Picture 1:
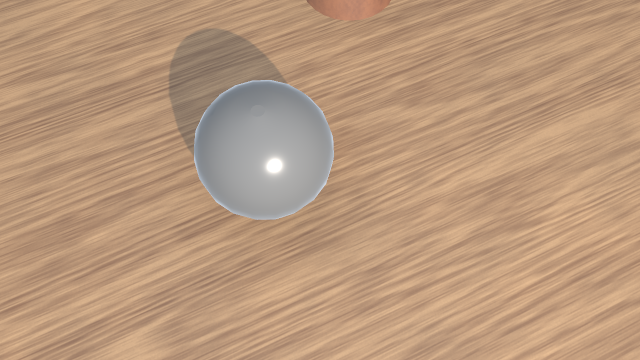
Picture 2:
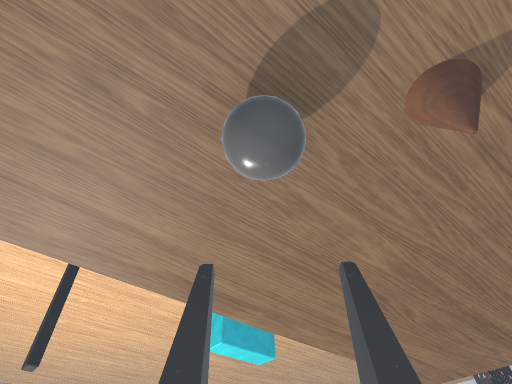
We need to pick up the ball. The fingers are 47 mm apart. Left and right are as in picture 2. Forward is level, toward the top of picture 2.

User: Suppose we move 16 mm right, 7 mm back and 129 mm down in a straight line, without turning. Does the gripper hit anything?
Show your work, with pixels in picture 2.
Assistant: Path of the gripper's tip: [277, 266] to [287, 105]
Height above the table: 154 mm to 26 mm
After 112 mm, a finger hits the ball at [248, 122].
Answer: Yes
